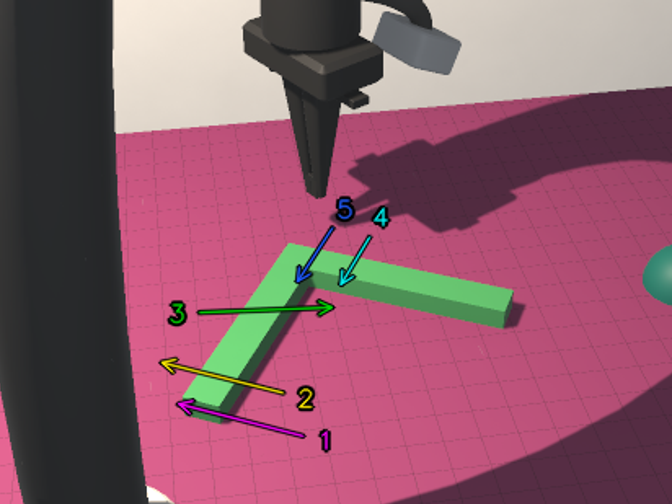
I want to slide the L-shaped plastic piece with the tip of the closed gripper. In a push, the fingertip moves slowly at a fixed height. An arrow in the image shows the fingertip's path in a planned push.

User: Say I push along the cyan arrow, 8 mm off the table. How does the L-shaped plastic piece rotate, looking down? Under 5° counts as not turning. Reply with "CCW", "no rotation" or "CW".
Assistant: no rotation
